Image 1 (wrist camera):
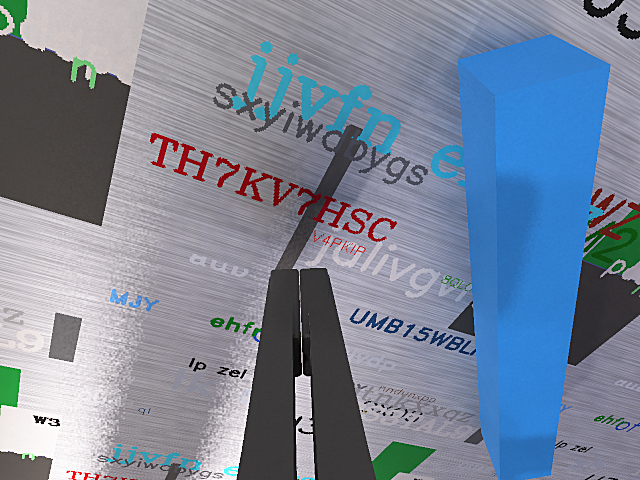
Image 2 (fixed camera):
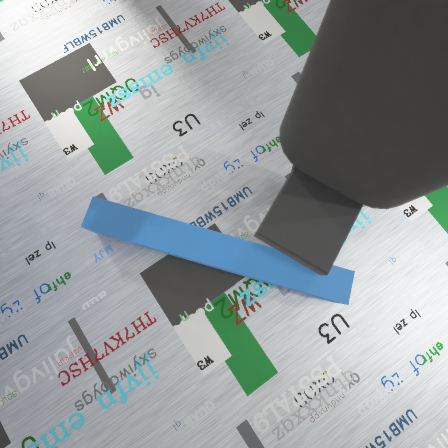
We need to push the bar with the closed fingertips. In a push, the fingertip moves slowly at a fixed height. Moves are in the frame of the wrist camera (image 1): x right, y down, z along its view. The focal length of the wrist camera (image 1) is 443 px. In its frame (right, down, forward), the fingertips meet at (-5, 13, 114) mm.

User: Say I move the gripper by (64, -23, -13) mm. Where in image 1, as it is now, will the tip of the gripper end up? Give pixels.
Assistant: (576, 196)

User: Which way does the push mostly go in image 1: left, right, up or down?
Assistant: right

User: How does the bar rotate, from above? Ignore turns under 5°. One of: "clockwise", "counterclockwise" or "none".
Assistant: clockwise
